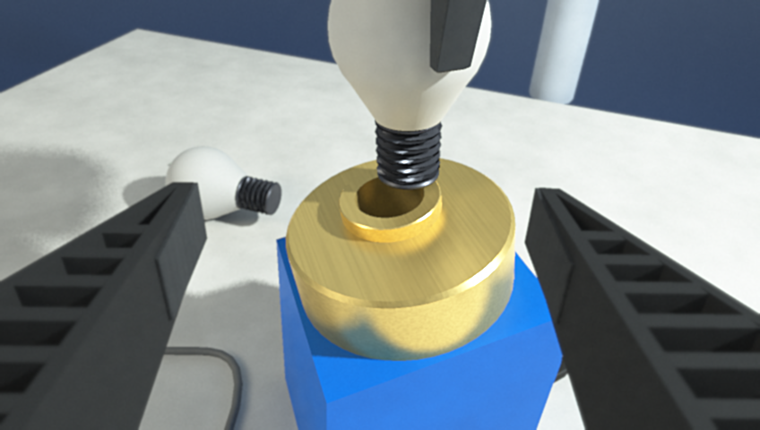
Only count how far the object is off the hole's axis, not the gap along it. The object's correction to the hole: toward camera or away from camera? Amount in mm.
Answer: Toward camera, 10.3 mm.
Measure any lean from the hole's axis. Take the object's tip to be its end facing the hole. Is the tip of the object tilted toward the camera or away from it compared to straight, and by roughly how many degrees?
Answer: Toward the camera, 4°
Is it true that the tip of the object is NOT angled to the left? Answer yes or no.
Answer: no
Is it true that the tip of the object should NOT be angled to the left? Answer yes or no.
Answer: yes
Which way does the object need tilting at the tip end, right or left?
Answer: Right
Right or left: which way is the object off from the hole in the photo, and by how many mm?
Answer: Right, 8.5 mm
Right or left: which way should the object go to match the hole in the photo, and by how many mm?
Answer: Left, 8.5 mm
